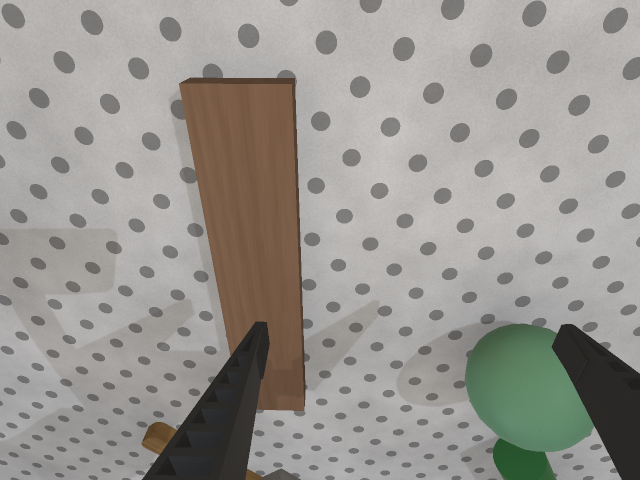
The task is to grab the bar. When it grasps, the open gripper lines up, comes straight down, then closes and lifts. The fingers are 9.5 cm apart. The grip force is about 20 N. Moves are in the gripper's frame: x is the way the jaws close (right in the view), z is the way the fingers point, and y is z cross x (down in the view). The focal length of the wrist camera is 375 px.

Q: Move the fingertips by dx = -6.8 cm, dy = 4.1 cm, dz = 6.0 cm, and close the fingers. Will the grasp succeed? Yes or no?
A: Yes

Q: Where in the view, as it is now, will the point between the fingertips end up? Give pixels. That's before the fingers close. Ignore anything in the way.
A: (254, 303)
